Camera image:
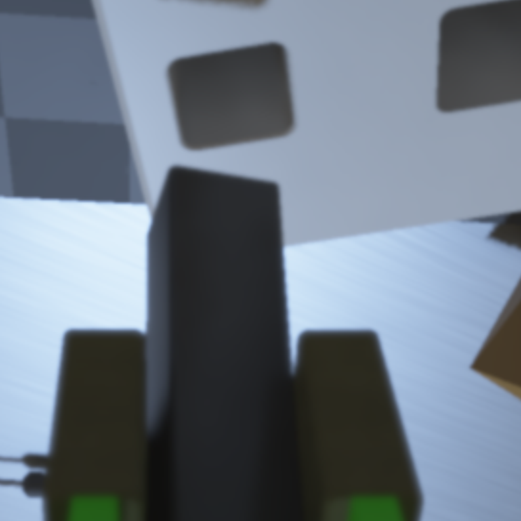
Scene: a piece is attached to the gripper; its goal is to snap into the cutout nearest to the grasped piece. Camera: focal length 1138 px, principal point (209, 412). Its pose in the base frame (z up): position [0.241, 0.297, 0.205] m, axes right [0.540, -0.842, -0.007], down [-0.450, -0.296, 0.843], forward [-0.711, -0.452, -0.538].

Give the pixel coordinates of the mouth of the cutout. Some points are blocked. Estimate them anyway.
(233, 98)
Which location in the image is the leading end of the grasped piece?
(211, 211)
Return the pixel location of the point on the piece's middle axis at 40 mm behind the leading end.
(219, 477)
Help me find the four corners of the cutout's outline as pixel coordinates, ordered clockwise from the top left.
(165, 62), (286, 41), (295, 132), (184, 150)
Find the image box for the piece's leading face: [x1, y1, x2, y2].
[144, 163, 282, 255]
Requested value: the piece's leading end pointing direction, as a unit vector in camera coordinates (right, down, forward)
[-0.02, -0.85, 0.53]
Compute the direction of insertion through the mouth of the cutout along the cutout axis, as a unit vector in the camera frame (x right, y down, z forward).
[-0.08, -0.83, 0.55]
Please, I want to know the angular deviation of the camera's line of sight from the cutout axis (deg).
42°
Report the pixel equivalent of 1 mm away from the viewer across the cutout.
5.4
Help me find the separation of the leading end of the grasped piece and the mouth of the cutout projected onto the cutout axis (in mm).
22.7 mm
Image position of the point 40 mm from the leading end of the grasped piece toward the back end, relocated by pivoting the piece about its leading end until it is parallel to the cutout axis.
(241, 472)
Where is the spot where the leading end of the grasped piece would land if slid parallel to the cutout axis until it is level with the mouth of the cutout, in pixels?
(197, 95)
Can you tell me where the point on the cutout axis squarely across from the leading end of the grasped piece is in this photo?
(249, 214)
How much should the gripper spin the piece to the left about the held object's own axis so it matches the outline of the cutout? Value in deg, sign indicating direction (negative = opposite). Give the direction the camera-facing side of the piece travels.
+23
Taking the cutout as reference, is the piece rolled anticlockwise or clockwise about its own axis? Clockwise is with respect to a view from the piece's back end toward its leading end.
Clockwise
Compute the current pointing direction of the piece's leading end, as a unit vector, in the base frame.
[-0.01, 0.03, -1.00]
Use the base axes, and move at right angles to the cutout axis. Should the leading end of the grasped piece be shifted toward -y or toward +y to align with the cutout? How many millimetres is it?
-y, 4.8 mm
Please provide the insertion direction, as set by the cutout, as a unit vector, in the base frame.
[-0.06, 0.07, -1.00]
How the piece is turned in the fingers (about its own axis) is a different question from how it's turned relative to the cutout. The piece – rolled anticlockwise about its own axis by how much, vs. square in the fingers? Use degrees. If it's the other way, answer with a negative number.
-13
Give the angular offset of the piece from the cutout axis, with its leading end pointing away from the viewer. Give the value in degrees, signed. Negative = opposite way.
-1
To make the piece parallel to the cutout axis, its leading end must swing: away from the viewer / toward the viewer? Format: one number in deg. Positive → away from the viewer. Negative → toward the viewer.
+1
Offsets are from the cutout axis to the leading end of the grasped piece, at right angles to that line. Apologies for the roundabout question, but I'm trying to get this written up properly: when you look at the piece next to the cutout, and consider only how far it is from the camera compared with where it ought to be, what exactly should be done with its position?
Move it farther from the camera
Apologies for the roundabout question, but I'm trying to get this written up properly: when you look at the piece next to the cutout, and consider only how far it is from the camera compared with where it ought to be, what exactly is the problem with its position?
It's too close to the camera
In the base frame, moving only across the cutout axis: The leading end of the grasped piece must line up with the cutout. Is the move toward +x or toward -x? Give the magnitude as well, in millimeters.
+x, 1.9 mm
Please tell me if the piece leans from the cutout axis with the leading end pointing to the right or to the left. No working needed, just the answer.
Right
